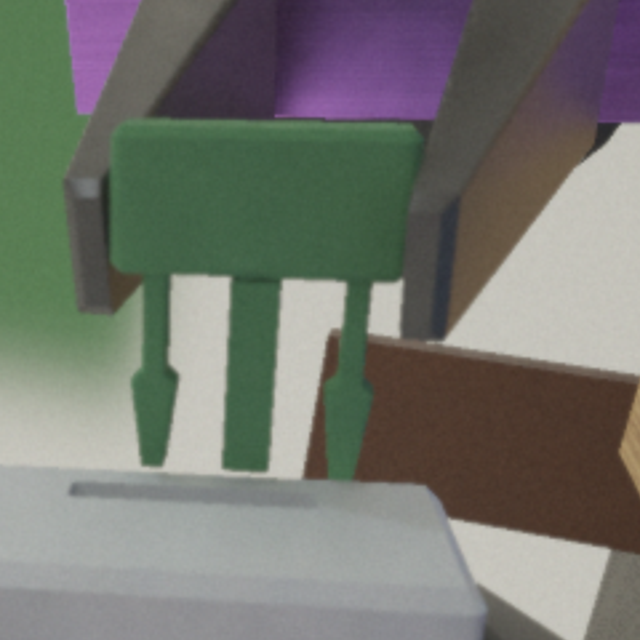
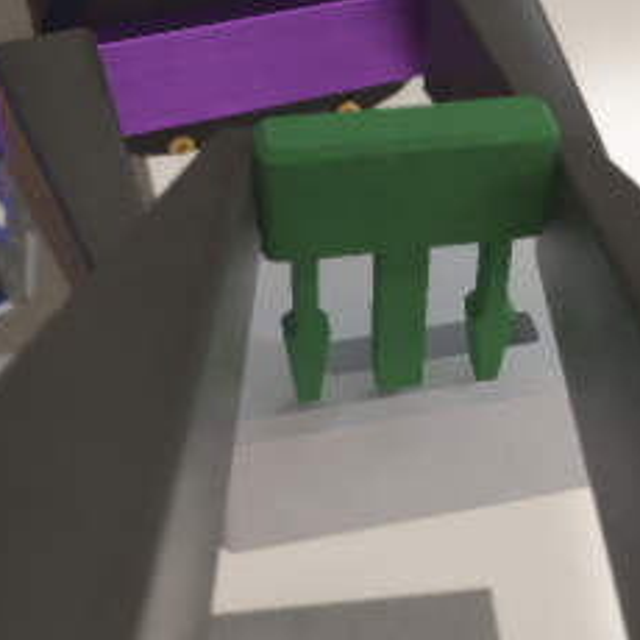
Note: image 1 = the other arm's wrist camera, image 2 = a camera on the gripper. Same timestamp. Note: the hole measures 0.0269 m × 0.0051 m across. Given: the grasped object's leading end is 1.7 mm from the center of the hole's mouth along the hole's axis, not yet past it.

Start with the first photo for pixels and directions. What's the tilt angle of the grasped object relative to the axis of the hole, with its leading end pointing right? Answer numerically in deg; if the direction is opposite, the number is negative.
0

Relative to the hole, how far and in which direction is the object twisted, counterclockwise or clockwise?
It's twisted 3° clockwise.

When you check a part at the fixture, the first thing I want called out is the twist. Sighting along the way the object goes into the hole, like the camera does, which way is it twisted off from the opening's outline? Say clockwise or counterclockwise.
clockwise

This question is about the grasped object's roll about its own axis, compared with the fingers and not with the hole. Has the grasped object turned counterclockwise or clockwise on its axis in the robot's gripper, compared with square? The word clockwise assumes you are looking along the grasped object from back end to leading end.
Counterclockwise

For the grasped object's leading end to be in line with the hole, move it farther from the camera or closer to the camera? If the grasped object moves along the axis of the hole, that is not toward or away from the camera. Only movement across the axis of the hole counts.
Closer

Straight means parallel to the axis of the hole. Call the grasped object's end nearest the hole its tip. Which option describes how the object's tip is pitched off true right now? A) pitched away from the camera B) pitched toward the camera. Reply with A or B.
A

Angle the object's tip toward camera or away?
toward
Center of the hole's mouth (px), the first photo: x=190, y=494
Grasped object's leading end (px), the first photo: x=245, y=466
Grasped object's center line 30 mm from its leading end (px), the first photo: x=261, y=193
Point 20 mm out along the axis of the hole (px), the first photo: x=198, y=312
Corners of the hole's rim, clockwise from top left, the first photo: x=73, y=480, x=314, y=492, x=316, y=509, x=65, y=496
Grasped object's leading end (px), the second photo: x=396, y=377
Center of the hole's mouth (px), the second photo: x=430, y=342
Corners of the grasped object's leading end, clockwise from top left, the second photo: x=293, y=374, x=489, y=352, x=498, y=379, x=298, y=403
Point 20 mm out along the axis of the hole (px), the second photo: x=442, y=225
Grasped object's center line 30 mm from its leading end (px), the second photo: x=404, y=174
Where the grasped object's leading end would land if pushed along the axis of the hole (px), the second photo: x=395, y=386
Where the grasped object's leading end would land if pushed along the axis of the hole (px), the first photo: x=245, y=480

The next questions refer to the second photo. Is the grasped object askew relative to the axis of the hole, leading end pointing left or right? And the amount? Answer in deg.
Right, 1 deg

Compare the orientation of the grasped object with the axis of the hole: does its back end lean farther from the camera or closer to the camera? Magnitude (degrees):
Farther, 4 deg
